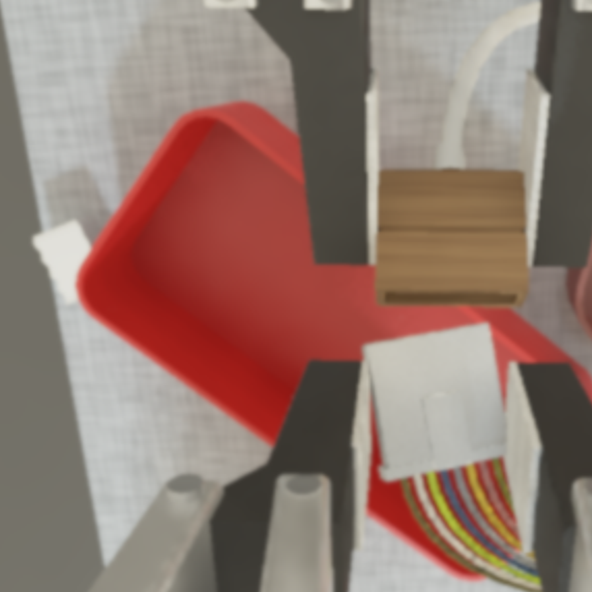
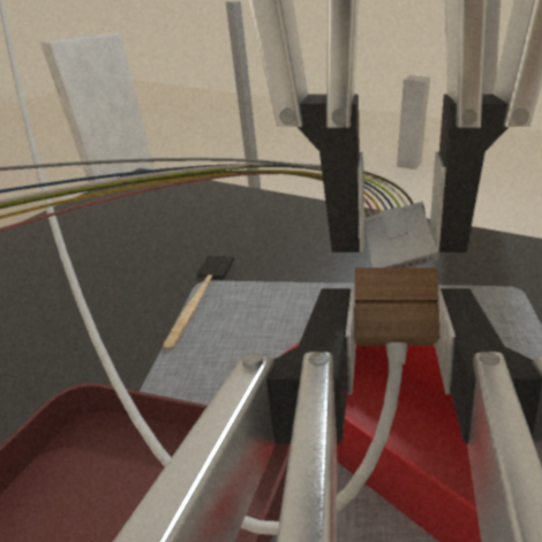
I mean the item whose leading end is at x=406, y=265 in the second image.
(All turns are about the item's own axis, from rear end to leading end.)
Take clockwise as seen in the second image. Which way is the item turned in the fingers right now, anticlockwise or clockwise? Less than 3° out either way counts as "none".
Anticlockwise
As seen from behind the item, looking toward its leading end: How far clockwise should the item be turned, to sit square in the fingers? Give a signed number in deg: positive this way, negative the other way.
-12
